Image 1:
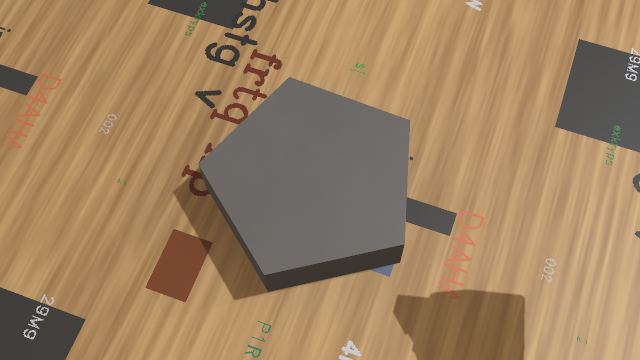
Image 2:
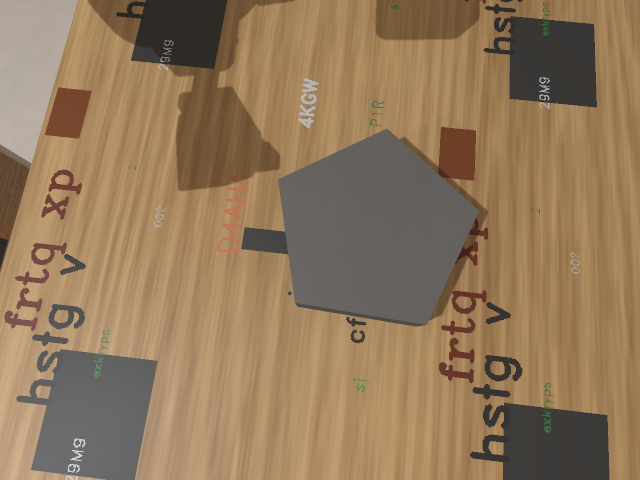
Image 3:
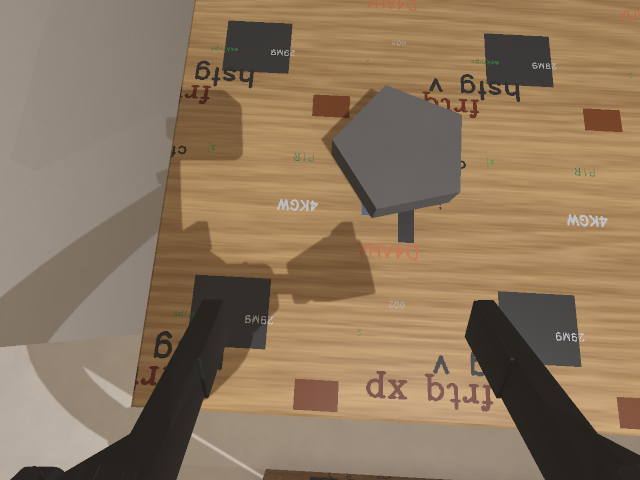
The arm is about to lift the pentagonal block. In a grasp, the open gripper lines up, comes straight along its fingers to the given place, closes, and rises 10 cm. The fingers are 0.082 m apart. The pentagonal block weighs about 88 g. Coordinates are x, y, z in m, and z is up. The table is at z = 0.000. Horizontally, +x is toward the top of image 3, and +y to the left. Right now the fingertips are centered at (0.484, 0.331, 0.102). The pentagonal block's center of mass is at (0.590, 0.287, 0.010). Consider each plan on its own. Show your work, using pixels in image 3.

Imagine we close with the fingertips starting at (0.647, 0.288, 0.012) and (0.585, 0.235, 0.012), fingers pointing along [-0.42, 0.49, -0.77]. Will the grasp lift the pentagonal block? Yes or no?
Open fingertips: (394, 75) and (480, 159)
Their height above the table: 0.012 m
Way in: clear.
The fingers overlap it by 0.011 m from their tips.
They meet a corner or a slope.
That's too steep for friction to hold.
Answer: No

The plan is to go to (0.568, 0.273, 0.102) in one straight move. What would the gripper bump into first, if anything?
Path of the gripper's tip: (347, 318) to (492, 98)
Height above the table: 0.102 m to 0.102 m
Nothing is in the way.
Answer: Nothing
